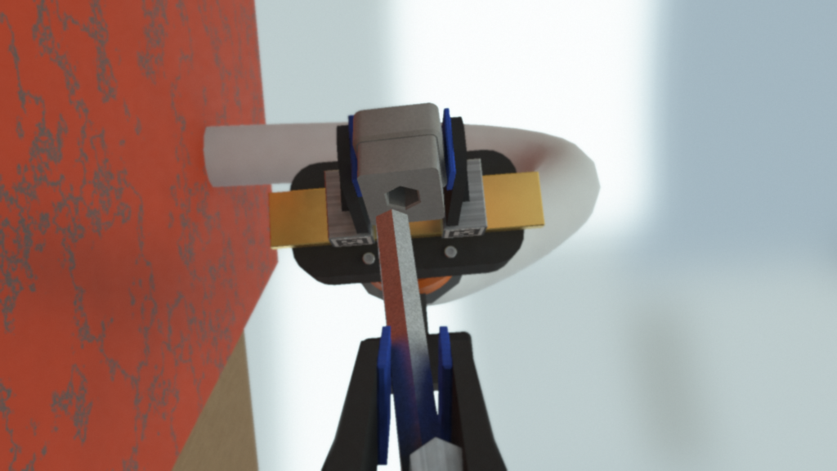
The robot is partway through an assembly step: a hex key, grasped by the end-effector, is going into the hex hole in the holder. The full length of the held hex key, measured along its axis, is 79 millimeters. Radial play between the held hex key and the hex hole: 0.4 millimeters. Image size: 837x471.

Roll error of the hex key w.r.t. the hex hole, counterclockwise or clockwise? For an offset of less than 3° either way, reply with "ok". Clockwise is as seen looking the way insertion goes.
Clockwise

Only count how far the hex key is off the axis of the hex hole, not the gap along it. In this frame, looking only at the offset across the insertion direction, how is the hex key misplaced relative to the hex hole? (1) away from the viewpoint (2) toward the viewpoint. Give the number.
2

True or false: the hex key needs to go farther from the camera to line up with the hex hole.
True

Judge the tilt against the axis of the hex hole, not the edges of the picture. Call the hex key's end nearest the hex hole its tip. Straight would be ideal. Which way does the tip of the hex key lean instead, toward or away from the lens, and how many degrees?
Away from the lens, 8.9°

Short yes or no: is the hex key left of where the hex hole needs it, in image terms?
Yes

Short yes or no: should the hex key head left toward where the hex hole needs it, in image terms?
No

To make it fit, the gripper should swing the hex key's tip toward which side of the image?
Right
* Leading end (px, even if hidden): (391, 220)
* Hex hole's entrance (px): (402, 198)
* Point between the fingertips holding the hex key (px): (414, 370)
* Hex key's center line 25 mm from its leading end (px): (401, 300)
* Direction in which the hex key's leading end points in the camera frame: [-0.12, -0.72, 0.68]

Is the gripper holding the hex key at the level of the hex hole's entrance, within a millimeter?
No
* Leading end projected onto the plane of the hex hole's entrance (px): (390, 166)
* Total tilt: 10.0°
